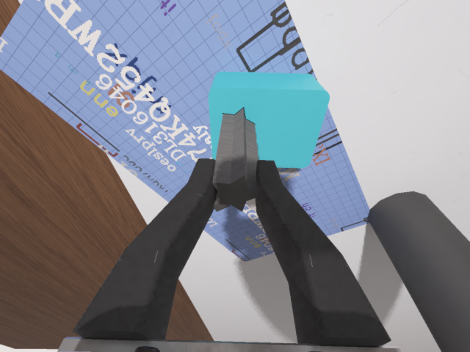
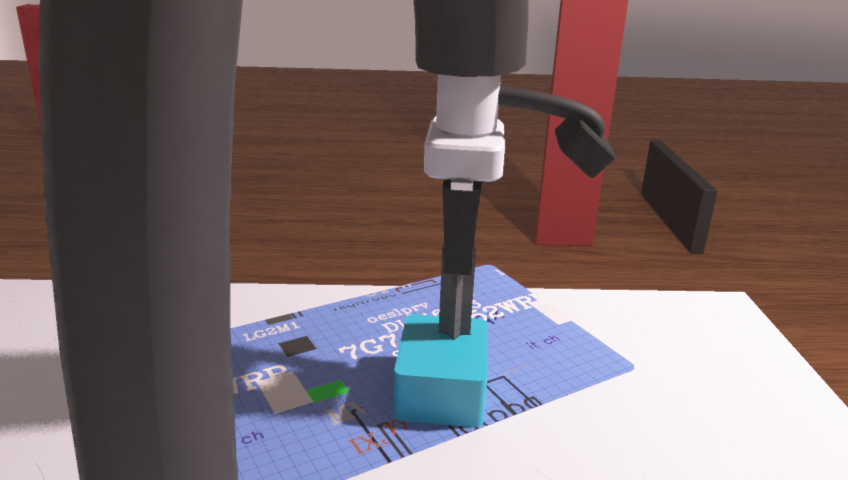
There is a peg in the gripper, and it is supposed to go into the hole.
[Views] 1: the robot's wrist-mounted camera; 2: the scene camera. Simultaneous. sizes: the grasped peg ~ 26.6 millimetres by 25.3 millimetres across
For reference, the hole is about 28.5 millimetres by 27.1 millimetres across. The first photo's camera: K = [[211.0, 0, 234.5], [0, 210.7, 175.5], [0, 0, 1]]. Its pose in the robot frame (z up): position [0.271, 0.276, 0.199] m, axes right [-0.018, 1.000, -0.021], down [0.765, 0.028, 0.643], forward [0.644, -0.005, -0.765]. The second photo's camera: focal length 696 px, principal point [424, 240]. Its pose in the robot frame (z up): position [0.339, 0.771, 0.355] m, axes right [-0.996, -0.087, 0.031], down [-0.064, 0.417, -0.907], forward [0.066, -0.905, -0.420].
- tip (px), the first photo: [237, 123]
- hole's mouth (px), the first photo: [237, 123]
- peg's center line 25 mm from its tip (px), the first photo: [236, 140]
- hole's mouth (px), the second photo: [454, 330]
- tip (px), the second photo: [454, 330]
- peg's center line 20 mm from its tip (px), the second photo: [455, 309]
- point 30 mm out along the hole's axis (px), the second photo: [456, 299]
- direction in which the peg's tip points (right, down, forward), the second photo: [-0.03, 0.91, 0.42]
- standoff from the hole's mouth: 0.02 cm
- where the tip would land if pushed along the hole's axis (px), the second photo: [454, 330]
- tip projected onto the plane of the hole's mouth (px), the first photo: [237, 123]
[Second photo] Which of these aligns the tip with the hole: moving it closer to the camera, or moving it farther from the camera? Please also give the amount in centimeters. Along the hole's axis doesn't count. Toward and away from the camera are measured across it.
0.00 cm
